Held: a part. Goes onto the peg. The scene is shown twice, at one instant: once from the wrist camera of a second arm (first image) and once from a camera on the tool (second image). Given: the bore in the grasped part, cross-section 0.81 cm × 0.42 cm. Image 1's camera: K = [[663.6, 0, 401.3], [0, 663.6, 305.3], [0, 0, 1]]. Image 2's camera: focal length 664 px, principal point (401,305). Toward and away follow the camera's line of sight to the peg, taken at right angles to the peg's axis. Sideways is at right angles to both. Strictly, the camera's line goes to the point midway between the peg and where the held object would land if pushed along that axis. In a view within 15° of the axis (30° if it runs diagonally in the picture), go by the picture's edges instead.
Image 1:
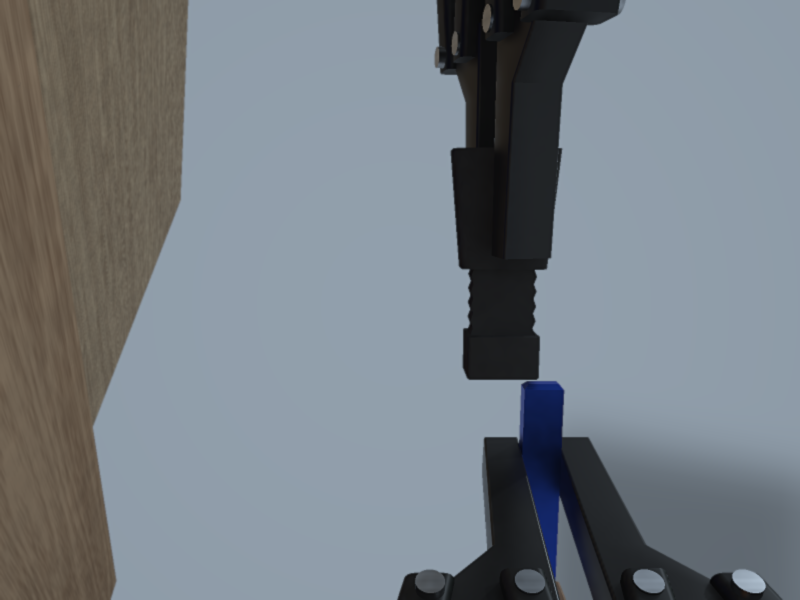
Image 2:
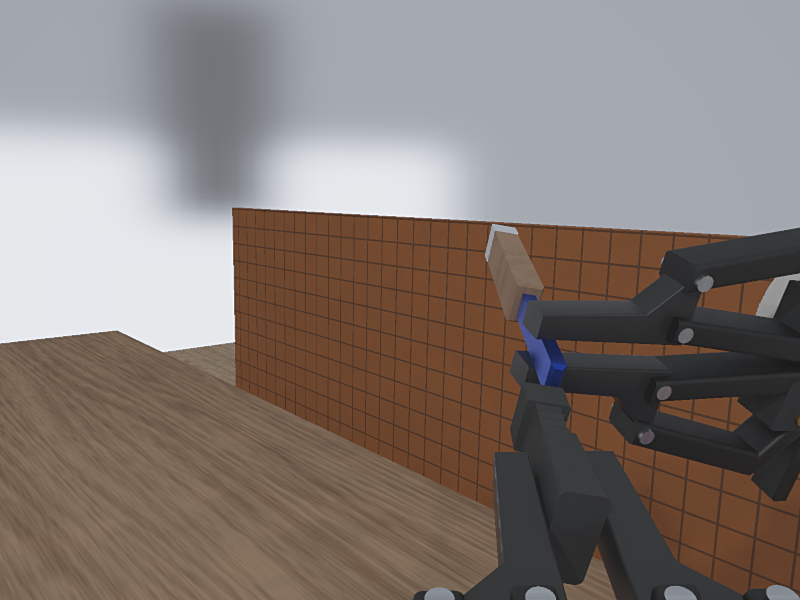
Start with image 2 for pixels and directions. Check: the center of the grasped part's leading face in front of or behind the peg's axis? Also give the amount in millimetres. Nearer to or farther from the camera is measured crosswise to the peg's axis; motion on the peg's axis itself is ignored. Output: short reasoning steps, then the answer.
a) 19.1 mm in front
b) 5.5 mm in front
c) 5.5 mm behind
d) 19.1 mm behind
Image 2: leading end at (536,409), peg at (555,380)
Image 1: leading end at (499,373), peg at (542,382)
Let g be the gap along the axis, d the offset away from image 2's camera, and s the offset to the right in image 2
s ≈ -6.7 mm
In image 2 it looks 5.0 mm out along the axis: 0.53 g + 0.85 d + 0.03 s = 5.0
In image 1 it looks 1.2 mm out along the axis: 0.96 g - 0.2 d - 0.2 s = 1.2
Solving: g = 1.0 mm, d = 5.5 mm
Final answer: c
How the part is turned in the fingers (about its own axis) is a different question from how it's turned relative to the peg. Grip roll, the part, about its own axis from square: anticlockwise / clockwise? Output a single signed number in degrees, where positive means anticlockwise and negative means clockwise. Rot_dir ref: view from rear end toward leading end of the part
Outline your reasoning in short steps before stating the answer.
Across its leading end, its midline runs from (515,406) to (557,413)
Square in the fingers, that would run from (515,409) to (557,409)
So it's rolled about 11° clockwise
Final answer: -11
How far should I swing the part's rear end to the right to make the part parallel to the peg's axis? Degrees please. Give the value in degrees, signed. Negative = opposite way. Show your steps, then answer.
Leading end at (536,409)
30 mm back along its center line: (557,488)
If it were straight, that would be at (562,489)
The difference has a component of 3.7 px to the left
At about 4.97 px/mm, that's 3.7 / 4.97 = 0.7 mm
Its rear end leans asin(0.7 / 30) = 1° that way, so its leading end points to the right
Final answer: 1
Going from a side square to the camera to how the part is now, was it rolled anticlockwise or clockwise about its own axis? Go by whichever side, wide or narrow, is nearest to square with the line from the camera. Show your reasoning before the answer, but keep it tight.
Across its leading end, its midline runs from (515,406) to (557,413)
Square to the camera, that would run from (515,414) to (557,404)
So it's rolled about 27° clockwise
Final answer: Clockwise
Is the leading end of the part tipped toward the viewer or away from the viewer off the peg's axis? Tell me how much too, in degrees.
1° away
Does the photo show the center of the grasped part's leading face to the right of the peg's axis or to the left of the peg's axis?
Left
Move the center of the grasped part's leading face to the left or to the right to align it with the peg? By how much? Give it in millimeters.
6.7 mm right
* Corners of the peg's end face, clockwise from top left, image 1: (527,380), (556,381), (558,383), (528,383)
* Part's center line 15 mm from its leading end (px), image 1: (501,301)
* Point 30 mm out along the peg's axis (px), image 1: (548,232)
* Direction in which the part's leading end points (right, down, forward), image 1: [0.00, 0.99, 0.15]
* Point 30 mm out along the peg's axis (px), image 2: (585,455)
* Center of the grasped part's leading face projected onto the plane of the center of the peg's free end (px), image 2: (535,407)
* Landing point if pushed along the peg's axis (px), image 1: (499,378)
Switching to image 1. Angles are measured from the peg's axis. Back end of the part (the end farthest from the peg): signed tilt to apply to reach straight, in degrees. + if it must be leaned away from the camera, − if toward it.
-2°
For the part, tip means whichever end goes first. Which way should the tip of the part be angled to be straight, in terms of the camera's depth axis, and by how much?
Away from the camera, 2°
